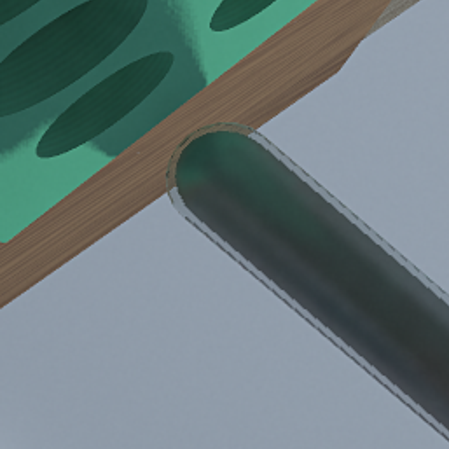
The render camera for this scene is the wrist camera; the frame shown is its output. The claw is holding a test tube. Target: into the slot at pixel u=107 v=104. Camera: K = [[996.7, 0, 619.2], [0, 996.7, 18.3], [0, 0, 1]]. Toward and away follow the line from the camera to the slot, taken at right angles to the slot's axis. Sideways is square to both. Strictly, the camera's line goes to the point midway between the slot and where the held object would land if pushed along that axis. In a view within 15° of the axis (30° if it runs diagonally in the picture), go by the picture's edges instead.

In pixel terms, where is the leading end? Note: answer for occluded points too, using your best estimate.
(183, 141)
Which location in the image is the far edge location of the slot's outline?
(122, 117)
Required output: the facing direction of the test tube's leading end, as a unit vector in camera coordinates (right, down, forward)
[-0.74, -0.67, -0.07]
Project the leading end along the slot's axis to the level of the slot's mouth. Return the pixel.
(166, 123)
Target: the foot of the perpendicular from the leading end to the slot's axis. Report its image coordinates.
(128, 126)
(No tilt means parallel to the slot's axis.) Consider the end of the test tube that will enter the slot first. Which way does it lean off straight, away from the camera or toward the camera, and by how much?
Toward the camera, 3°
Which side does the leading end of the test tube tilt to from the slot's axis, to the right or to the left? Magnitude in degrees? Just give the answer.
Left, 6°
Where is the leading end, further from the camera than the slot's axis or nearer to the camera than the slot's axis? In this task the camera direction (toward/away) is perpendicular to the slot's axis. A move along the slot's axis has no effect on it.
Further
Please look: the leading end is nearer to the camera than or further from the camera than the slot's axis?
Further
